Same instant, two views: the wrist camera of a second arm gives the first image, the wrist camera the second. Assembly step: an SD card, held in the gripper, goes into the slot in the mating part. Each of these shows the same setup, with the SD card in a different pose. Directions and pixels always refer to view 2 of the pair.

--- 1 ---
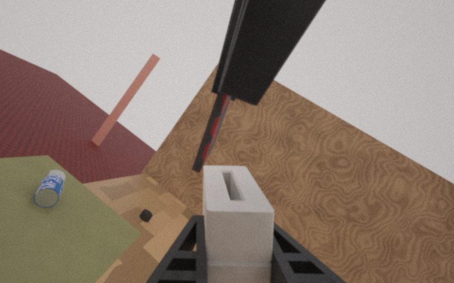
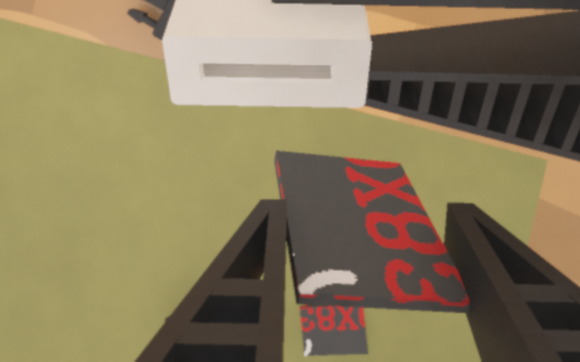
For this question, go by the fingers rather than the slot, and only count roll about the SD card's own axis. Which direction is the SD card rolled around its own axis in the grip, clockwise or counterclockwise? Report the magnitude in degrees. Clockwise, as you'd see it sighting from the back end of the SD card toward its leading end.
clockwise, 10.1 deg

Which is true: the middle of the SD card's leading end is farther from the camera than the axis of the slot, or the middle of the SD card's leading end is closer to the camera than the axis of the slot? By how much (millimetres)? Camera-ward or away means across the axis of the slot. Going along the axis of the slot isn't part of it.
farther, 10 mm

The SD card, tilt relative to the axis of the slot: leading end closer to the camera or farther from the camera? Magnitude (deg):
farther, 16.7 deg

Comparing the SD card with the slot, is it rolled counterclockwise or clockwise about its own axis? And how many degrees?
clockwise, 11.2 deg

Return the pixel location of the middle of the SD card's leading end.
(337, 160)

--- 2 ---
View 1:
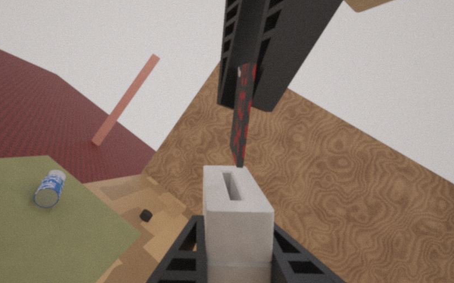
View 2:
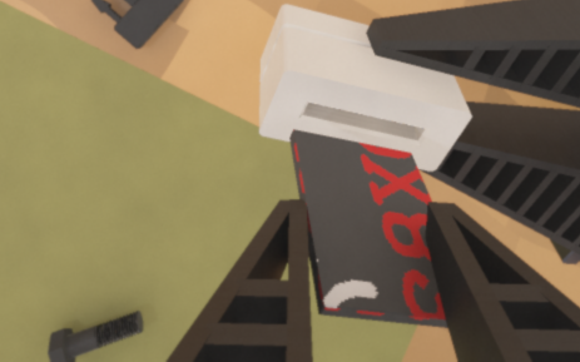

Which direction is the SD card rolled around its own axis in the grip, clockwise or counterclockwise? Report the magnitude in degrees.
clockwise, 19.9 deg

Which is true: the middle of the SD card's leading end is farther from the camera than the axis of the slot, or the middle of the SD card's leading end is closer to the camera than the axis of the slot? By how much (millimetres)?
closer, 4 mm

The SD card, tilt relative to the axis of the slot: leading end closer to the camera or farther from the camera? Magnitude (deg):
farther, 1.8 deg

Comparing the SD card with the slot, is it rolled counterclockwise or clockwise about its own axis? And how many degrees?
clockwise, 2.2 deg

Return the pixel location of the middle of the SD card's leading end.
(351, 144)

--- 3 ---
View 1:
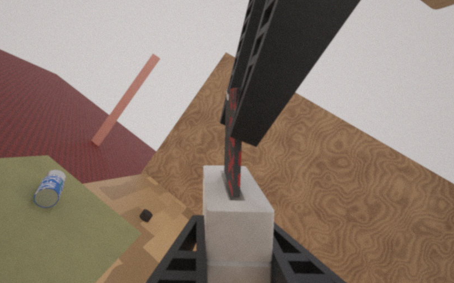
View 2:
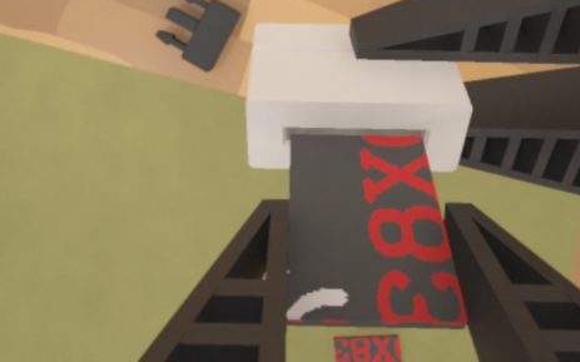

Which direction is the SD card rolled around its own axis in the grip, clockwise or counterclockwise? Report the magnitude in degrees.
0.0 deg

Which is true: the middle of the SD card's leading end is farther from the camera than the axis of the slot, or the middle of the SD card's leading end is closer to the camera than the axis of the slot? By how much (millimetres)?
0 mm

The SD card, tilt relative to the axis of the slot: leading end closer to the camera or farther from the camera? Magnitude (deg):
0.0 deg

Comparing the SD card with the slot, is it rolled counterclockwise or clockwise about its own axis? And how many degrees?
0.0 deg

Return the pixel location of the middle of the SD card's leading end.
(355, 138)

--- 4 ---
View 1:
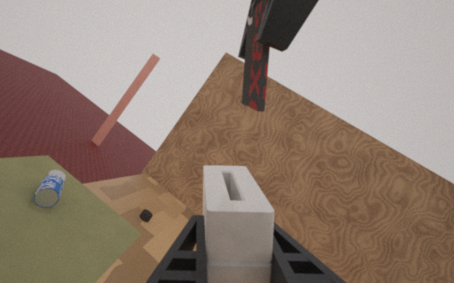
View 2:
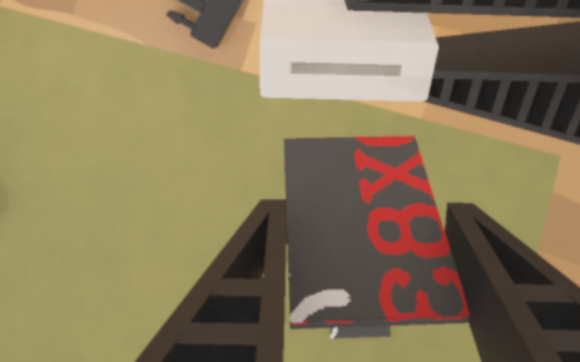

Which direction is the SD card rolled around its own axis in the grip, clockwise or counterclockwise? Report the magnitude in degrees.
0.0 deg

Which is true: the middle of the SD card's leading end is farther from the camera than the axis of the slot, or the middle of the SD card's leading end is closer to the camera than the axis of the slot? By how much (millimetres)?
closer, 7 mm

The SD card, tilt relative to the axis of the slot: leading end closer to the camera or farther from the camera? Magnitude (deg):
farther, 1.1 deg

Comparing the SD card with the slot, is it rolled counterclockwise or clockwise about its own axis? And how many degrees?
counterclockwise, 0.7 deg

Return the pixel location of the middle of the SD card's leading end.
(349, 140)

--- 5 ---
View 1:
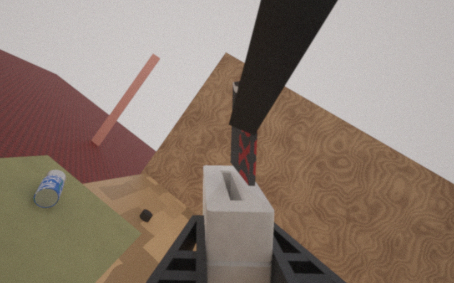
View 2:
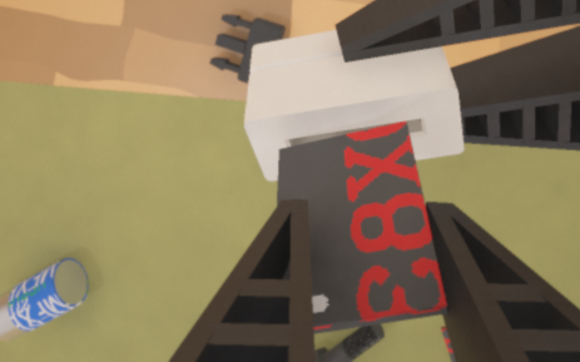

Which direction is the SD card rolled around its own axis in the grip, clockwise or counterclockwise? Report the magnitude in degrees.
counterclockwise, 19.4 deg

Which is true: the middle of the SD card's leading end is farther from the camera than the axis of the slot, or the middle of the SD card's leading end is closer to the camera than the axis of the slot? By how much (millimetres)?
closer, 4 mm

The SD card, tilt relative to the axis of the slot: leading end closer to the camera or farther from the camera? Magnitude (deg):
0.0 deg

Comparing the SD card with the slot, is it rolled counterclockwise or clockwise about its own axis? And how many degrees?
counterclockwise, 5.2 deg

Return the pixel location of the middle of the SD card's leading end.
(342, 138)
